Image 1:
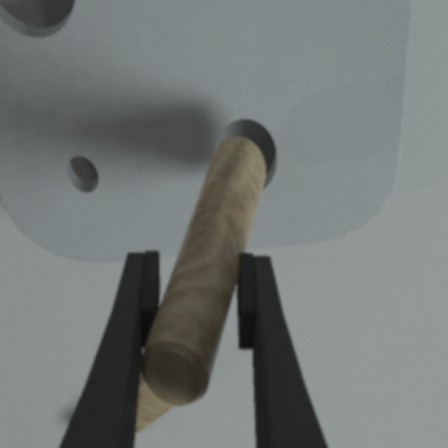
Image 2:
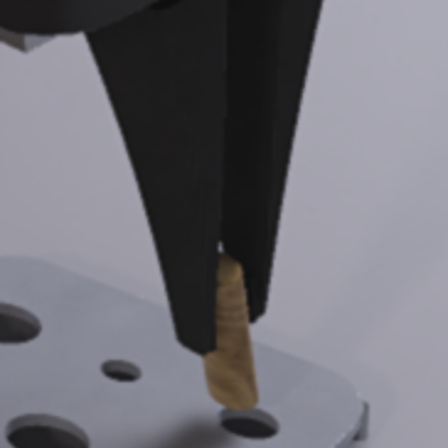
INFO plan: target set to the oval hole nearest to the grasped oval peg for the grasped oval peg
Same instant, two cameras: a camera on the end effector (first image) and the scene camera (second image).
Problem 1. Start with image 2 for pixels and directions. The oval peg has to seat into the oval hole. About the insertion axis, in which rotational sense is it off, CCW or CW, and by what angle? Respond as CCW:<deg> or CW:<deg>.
CW:8
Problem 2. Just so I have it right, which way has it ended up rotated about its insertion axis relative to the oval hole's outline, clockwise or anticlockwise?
Clockwise
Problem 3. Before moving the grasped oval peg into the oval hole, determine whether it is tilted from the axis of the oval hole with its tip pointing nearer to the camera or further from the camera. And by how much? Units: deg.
13° further
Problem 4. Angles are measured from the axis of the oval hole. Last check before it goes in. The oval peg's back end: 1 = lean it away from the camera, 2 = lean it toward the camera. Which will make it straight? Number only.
1
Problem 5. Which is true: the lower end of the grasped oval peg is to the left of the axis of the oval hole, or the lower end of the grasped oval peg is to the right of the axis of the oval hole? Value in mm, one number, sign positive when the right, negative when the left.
-4.0
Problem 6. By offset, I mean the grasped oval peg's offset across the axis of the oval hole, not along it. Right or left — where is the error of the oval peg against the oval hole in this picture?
Left
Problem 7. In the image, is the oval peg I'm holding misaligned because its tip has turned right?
Yes
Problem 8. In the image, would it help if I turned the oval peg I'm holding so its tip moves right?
No
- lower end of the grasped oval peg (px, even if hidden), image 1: [239, 168]
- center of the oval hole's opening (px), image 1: [246, 158]
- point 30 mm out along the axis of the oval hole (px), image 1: [251, 250]
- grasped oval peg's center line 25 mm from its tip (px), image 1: [211, 255]
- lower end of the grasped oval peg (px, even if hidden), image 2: [233, 393]
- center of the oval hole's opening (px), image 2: [248, 422]
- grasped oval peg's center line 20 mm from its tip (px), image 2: [226, 346]
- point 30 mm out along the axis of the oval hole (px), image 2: [246, 334]
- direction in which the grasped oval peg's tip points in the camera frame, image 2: [0.13, 0.73, 0.66]
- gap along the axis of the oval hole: 9.2 mm
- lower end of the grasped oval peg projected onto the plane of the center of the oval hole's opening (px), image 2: [233, 420]
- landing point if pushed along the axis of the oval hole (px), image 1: [238, 143]
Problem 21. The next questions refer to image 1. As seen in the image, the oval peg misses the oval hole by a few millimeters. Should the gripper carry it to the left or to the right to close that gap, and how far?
To the right, 1.6 mm
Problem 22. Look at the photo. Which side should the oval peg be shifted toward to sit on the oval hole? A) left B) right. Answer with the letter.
B
